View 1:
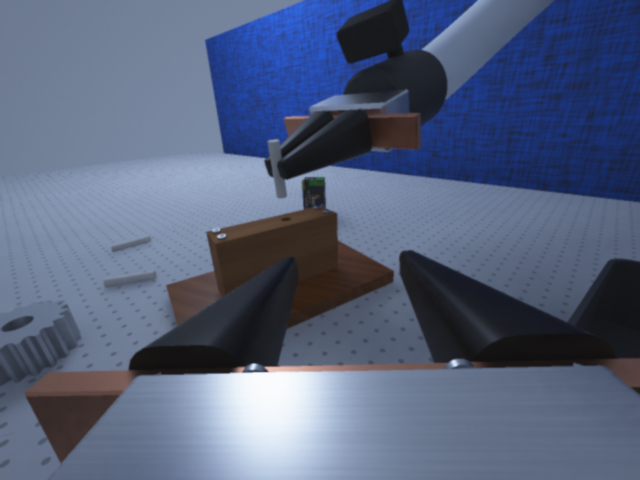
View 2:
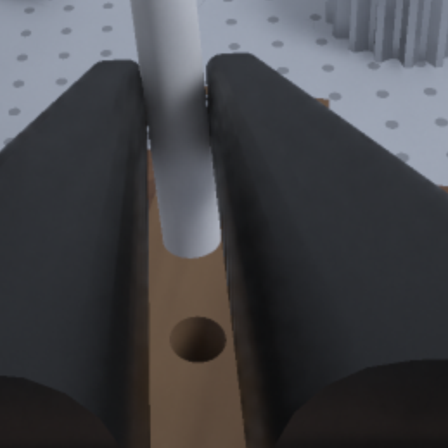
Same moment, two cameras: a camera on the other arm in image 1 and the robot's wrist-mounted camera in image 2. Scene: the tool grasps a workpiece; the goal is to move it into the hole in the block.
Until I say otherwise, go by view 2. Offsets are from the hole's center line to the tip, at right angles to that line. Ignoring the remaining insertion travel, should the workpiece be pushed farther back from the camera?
No.
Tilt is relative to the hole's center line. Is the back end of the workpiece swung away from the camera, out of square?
Yes
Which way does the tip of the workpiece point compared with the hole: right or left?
Right
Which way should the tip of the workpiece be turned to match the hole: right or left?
Left
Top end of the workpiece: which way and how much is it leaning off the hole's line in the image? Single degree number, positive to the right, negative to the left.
-3°
